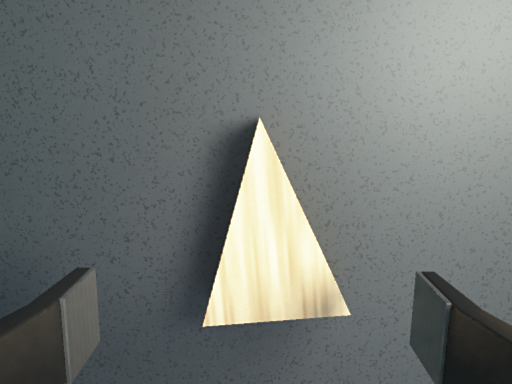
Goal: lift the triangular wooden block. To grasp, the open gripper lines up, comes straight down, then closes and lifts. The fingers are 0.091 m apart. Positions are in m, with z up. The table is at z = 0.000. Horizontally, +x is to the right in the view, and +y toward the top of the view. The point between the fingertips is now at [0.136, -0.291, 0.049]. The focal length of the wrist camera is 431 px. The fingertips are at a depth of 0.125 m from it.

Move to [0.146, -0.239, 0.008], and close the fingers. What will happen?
It's held firmly, and lifts cleanly.
